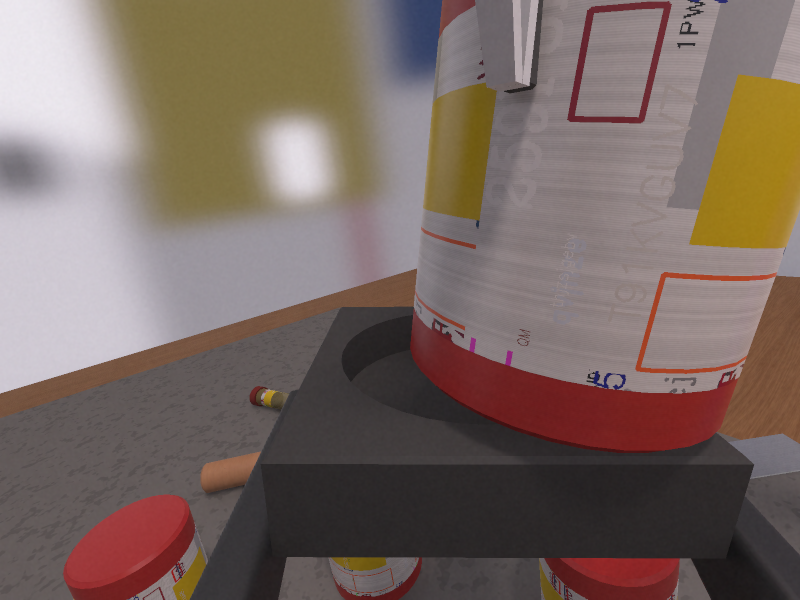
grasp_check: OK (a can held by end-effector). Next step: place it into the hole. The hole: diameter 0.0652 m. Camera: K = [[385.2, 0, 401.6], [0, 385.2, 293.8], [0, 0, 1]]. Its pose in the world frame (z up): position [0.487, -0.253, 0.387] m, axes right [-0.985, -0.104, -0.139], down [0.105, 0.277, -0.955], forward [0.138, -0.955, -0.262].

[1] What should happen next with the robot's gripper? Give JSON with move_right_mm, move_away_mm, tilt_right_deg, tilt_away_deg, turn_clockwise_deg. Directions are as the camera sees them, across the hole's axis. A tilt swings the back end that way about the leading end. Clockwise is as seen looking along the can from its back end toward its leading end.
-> {"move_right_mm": -20.5, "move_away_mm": 10.0, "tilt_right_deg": -5, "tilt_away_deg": -2, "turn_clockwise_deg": 0}
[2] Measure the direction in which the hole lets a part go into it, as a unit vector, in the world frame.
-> [0.13, -0.01, -0.99]
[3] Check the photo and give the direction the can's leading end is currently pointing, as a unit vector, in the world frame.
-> [0.22, 0.01, -0.98]
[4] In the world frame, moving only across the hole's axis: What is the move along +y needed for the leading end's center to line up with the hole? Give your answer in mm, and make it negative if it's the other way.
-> -13.3
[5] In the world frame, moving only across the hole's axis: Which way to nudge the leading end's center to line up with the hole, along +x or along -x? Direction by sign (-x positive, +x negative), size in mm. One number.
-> -18.3
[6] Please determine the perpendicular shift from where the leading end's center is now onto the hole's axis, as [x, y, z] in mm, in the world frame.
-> [18.3, -13.3, 2.6]
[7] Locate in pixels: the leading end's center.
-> x=546, y=365
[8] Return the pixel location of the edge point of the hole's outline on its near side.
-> x=441, y=420
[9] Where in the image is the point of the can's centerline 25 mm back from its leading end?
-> x=568, y=259
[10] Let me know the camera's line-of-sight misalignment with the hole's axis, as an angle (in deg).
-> 65
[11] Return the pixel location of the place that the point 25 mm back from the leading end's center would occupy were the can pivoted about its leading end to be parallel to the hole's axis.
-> x=558, y=258
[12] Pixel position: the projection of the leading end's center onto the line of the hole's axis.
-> x=463, y=339
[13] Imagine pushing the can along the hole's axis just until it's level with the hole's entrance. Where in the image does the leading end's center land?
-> x=545, y=378
